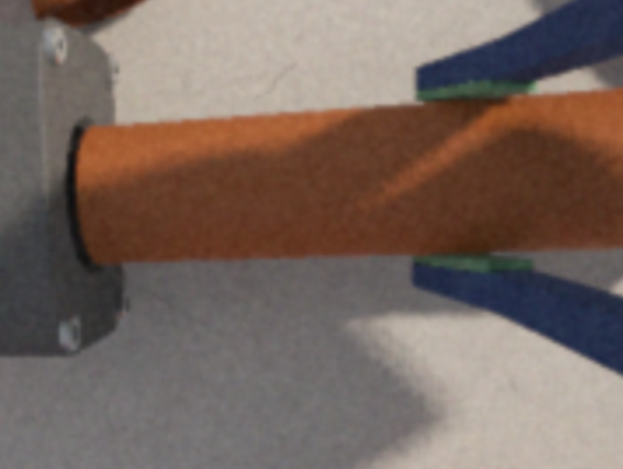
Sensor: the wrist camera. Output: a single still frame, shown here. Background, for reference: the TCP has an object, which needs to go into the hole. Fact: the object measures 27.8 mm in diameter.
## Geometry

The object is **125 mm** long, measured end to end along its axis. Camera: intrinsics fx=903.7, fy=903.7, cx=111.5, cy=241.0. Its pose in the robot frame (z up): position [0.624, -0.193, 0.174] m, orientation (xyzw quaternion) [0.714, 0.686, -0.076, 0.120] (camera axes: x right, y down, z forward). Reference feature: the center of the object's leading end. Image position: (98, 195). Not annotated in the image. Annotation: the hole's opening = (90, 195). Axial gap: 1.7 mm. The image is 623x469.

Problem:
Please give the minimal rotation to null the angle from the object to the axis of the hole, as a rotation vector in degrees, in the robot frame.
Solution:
[0, 0, 0]
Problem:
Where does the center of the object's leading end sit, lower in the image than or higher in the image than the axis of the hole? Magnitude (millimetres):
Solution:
Lower, 0.1 mm
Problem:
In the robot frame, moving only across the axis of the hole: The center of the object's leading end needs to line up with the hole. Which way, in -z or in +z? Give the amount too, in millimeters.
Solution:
Can't tell exactly from this view: somewhere between 4.0 mm -z and 6.0 mm +z. I'd look again from closer, or from another side.
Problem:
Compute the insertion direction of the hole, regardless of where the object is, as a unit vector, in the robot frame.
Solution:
[0.00, -1.00, 0.00]
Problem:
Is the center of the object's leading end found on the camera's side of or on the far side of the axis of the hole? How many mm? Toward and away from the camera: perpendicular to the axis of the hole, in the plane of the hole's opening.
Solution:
Hard to tell from this view: probably between 2.0 mm to the camera's side and 8.0 mm to the far side. A closer look or another angle would help.
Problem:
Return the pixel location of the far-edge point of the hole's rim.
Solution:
(110, 194)
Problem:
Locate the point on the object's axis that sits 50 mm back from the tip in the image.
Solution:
(354, 182)
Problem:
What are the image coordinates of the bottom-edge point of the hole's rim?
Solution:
(94, 265)
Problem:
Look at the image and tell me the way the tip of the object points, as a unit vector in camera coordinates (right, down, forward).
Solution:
[-0.96, 0.03, 0.28]
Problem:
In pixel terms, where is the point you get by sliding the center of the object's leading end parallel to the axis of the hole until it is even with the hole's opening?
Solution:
(90, 195)
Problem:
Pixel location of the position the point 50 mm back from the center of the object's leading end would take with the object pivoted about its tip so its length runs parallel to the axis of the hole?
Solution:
(354, 182)
